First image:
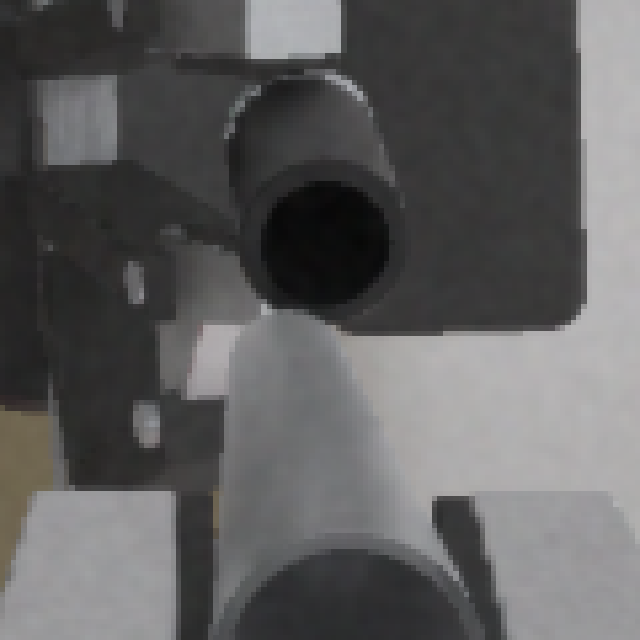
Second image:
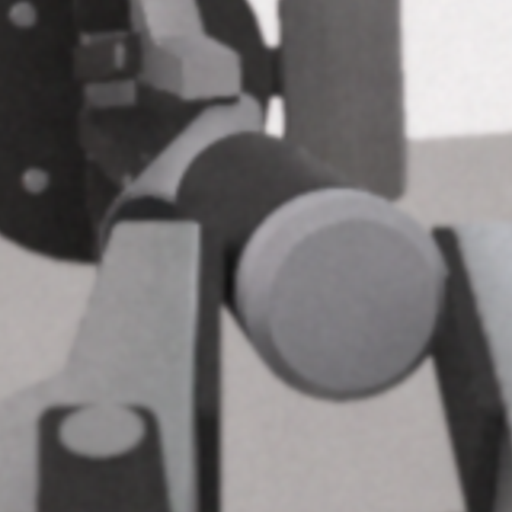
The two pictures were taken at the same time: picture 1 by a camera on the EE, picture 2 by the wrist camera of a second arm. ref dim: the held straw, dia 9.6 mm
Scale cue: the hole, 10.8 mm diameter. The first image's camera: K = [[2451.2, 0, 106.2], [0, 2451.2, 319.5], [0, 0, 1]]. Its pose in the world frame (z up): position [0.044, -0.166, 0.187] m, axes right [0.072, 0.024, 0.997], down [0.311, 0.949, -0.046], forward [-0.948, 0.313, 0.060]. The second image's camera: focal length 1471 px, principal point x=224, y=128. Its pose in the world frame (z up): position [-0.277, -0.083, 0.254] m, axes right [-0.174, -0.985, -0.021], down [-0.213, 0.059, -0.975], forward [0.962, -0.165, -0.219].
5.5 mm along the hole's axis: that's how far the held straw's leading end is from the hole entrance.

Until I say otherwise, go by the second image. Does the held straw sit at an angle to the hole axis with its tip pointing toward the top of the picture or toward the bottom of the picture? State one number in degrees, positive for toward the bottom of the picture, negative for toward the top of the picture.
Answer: -1

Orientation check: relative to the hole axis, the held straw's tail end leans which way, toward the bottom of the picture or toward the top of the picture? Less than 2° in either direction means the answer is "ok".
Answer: ok

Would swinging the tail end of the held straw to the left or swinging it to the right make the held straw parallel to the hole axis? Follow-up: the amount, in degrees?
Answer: Left, 14°

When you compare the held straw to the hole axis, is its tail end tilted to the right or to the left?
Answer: Right

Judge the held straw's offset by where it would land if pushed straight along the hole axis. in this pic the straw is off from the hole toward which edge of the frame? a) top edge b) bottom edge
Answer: b
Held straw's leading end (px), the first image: x=287, y=369
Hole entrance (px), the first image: x=325, y=244
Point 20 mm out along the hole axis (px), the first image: x=343, y=320
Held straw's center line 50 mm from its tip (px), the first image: x=302, y=442
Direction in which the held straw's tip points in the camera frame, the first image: [0.05, -0.07, 1.00]
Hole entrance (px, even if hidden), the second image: x=250, y=207
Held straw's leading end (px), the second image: x=148, y=239
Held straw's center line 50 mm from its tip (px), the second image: x=198, y=170
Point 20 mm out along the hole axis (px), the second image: x=214, y=174
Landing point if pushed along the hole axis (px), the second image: x=155, y=251
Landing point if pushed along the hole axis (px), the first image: x=283, y=347
